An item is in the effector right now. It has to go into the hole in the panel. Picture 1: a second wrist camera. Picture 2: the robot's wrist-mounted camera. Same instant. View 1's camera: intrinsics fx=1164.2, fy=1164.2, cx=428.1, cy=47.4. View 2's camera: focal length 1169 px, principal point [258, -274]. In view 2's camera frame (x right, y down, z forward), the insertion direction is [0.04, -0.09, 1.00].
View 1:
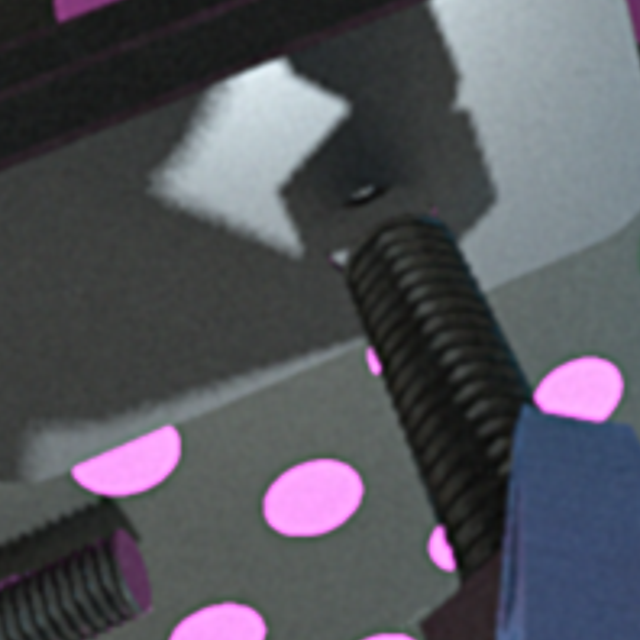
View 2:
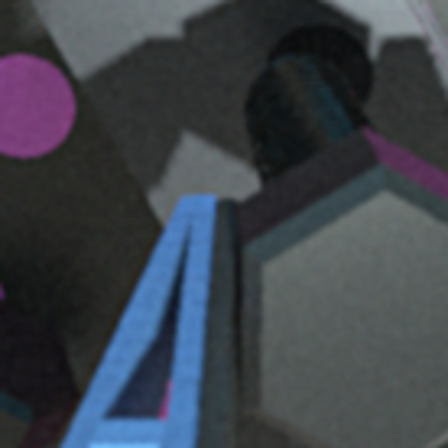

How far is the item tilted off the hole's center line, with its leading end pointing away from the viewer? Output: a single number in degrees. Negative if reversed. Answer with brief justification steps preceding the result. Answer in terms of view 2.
Leading end at [298, 107]
50 mm back along its center line: [362, 275]
If it were straight, that would be at [296, 319]
The difference has a component of 40.1 px toward the viewer
At about 9.76 px/mm, that's 40.1 / 9.76 = 4.1 mm
Its tail end leans asin(4.1 / 50) = 5° that way, so its leading end points away from the viewer
So: 5

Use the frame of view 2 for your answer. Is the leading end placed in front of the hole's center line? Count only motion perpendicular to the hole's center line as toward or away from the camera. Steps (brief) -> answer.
View 2: leading end at [298, 107], hole at [319, 77]
View 1: leading end at [398, 255], hole at [382, 235]
Let g be the gap along the axis, d the offset away from view 2's camera, and s the offset to the right in view 2
s ≈ -3.1 mm
In view 2 it looks 4.1 mm out along the axis: 0.37 g + 0.93 d + 0.02 s = 4.1
In view 1 it looks 3.3 mm out along the axis: 0.61 g - 0.39 d + 0.69 s = 3.3
Solving: g = 9.4 mm, d = 0.7 mm
So: No

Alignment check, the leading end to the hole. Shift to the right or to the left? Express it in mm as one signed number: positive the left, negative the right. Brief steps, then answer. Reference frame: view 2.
Leading end at [298, 107], hole at [319, 77]
Gap along the axis ≈ 9.3 mm
Pushed straight in, it lands at [298, 82]
Its miss has a component of 20.9 px to the left
Scale that way ≈ 6.76 px/mm
Offset = 20.9 / 6.76 = 3.1 mm
So: -3.1

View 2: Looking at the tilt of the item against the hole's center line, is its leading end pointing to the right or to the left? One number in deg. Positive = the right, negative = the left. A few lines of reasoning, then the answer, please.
Leading end at [298, 107]
50 mm back along its center line: [362, 275]
If it were straight, that would be at [296, 319]
The difference has a component of 66.7 px to the right
At about 10.25 px/mm, that's 66.7 / 10.25 = 6.5 mm
Its tail end leans asin(6.5 / 50) = 7° that way, so its leading end points to the left
So: -7
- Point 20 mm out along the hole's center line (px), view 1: [421, 326]
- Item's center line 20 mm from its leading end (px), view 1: [450, 371]
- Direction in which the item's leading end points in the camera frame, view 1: [-0.32, -0.55, 0.77]
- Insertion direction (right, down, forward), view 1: [-0.28, -0.43, 0.86]
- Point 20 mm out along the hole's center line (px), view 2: [321, 136]
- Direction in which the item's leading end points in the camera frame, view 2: [-0.09, 0.00, 1.00]
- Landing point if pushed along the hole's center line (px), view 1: [381, 216]

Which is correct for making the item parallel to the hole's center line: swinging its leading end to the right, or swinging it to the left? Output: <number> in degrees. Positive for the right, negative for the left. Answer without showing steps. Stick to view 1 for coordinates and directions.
0
